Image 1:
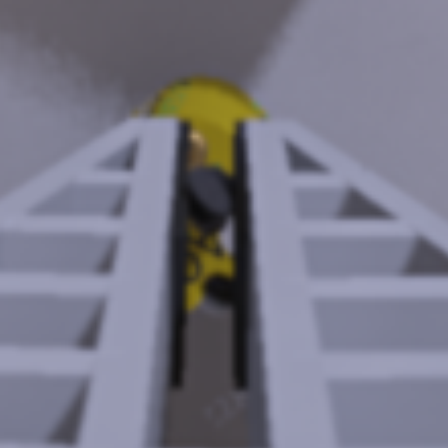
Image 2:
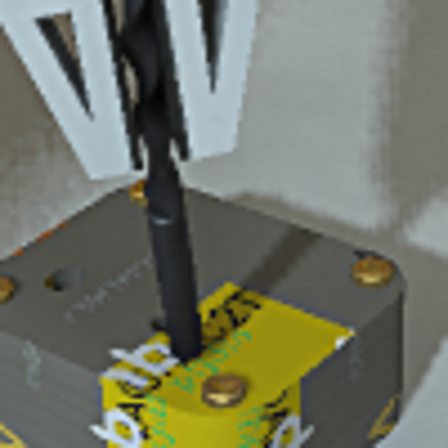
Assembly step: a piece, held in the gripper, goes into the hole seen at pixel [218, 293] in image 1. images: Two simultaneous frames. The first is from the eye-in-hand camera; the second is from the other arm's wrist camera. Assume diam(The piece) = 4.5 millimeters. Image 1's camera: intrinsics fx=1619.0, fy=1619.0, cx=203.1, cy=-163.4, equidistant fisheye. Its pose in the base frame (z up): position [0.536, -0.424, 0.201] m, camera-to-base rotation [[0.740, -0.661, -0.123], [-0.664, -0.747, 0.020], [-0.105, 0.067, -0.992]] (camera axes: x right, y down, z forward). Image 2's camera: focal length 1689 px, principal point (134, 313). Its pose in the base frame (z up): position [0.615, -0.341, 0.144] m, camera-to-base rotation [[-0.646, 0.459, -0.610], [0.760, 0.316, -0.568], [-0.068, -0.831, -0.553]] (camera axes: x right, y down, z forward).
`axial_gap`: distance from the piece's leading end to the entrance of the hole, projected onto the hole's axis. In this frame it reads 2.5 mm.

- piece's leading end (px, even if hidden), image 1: (210, 216)
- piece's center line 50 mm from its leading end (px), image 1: (210, 197)
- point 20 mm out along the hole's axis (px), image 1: (200, 357)
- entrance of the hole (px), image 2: (169, 321)
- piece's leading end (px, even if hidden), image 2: (187, 349)
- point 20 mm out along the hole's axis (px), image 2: (160, 187)
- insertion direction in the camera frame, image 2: [0.07, 0.83, 0.55]
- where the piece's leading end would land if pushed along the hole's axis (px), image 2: (188, 365)
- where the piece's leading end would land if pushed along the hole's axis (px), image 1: (212, 210)

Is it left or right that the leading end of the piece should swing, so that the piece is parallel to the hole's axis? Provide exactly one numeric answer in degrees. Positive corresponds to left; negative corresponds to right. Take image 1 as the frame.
0

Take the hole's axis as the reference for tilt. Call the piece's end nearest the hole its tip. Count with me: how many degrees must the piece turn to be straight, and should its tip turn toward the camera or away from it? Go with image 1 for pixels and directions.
20 degrees, toward the camera.

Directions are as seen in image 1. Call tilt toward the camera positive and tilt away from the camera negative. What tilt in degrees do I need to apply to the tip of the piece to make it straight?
+20°

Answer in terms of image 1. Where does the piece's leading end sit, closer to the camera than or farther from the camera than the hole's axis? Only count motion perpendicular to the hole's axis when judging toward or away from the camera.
closer

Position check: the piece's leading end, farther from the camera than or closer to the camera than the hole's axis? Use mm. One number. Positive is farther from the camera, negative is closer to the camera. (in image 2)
-10.1

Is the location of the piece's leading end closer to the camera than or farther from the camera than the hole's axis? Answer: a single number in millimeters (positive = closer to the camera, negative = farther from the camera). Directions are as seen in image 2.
10.1
